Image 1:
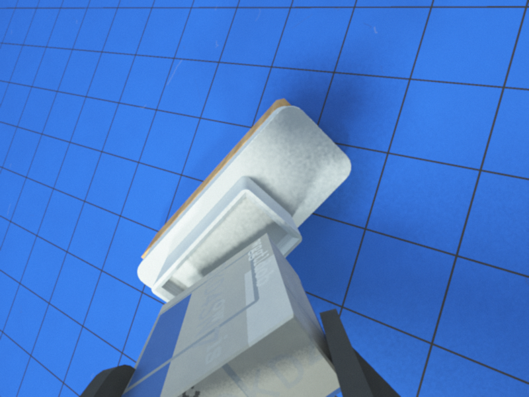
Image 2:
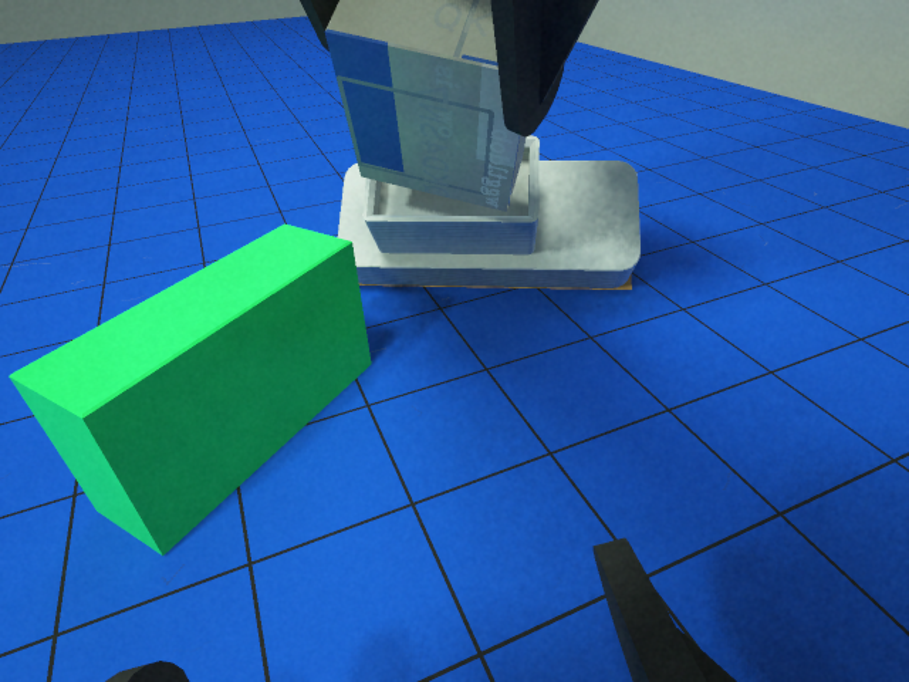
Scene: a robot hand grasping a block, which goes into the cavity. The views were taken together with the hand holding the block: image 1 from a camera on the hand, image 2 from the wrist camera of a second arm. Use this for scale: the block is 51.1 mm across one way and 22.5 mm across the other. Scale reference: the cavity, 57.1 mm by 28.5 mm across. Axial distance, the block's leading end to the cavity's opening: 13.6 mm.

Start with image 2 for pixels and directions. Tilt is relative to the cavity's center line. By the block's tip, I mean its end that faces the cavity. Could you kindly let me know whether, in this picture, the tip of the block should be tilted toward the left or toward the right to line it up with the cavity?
The tip should be tilted toward the right.

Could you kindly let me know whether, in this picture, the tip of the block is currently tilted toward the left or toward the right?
The tip is tilted toward the left.

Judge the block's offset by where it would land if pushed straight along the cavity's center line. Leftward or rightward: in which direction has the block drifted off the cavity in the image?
Leftward

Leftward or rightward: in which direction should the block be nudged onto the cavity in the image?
Rightward
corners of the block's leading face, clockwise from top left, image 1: (164, 305), (266, 234), (296, 274), (197, 343)

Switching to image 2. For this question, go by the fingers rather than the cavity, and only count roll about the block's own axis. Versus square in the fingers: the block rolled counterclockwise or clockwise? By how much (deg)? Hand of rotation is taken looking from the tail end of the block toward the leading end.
17.6° counterclockwise

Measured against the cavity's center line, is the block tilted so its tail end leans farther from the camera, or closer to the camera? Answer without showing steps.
farther

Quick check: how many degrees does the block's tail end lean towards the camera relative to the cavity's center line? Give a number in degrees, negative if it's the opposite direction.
-3.1
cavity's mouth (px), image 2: (451, 178)
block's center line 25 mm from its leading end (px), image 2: (440, 116)
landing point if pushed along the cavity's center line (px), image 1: (231, 272)
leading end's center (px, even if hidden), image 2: (442, 168)
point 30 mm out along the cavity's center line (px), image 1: (223, 306)
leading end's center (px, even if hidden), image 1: (231, 289)
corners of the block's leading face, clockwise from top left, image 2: (382, 127), (520, 159), (505, 211), (363, 176)
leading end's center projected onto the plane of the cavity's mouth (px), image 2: (446, 188)
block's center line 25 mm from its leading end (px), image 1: (229, 325)

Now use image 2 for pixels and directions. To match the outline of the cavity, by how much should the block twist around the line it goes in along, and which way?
Anticlockwise, 12.6°.

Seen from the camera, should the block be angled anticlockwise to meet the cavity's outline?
Yes
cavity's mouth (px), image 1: (226, 264)
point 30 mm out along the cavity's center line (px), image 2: (443, 126)

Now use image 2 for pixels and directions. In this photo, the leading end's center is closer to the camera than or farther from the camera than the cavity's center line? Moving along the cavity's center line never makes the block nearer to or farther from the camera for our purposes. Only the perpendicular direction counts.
closer

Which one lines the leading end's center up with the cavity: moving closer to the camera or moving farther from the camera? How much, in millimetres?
4.0 mm farther

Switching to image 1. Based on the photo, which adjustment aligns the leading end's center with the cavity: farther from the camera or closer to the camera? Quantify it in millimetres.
4.1 mm closer

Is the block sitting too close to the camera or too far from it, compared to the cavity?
Too far

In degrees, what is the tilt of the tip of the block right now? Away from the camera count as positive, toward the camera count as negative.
+6.2°

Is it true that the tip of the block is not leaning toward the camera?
Yes
